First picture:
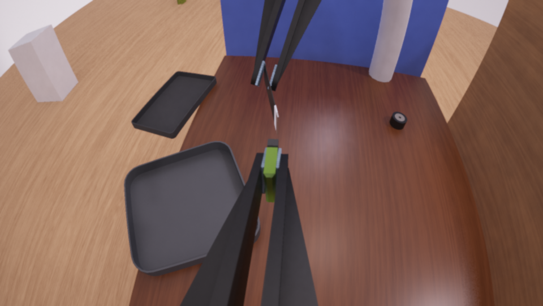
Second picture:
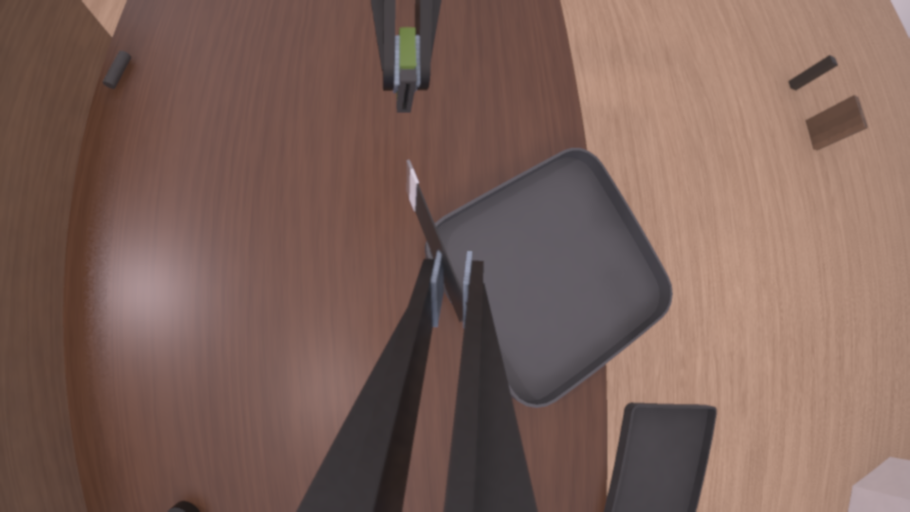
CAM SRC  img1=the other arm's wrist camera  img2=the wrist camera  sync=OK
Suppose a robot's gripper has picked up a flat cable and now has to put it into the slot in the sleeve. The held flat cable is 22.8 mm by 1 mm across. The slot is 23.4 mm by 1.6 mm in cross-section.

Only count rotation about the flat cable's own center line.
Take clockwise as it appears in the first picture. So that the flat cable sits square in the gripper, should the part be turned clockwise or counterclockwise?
Clockwise
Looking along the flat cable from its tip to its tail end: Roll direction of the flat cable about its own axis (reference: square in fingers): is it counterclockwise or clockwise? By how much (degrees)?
Counterclockwise, 10°
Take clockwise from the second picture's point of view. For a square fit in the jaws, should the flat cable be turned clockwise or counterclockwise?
Counterclockwise
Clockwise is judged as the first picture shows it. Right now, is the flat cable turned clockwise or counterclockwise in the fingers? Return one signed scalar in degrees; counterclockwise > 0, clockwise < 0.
10
